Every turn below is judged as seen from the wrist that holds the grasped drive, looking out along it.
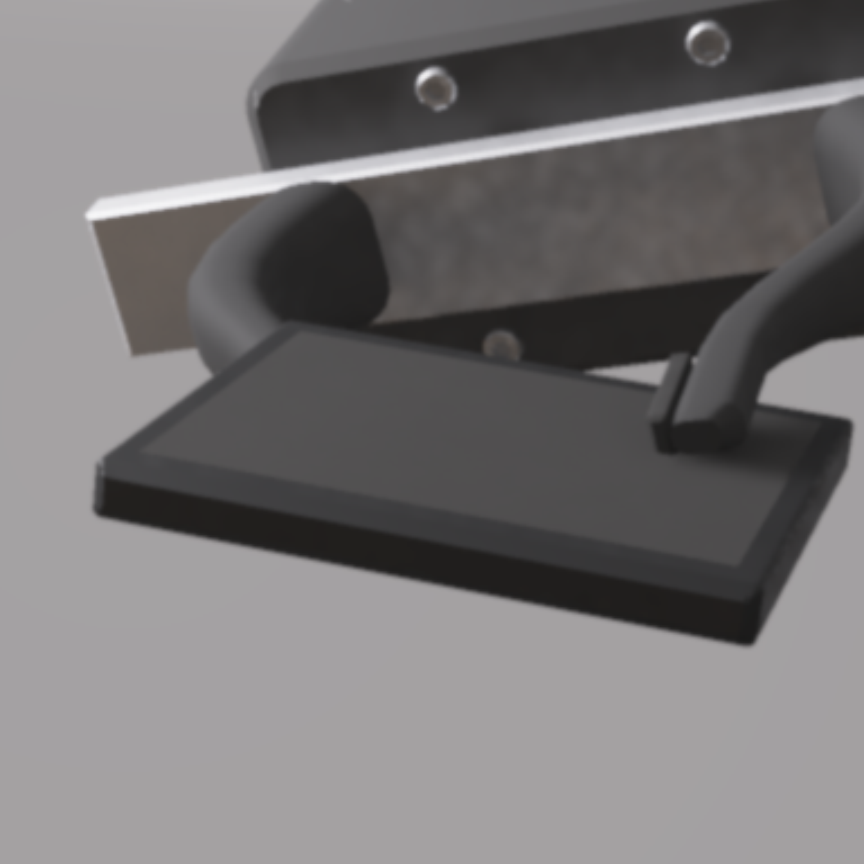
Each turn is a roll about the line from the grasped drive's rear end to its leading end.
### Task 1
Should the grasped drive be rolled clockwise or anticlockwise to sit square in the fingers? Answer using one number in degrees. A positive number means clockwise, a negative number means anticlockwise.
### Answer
17
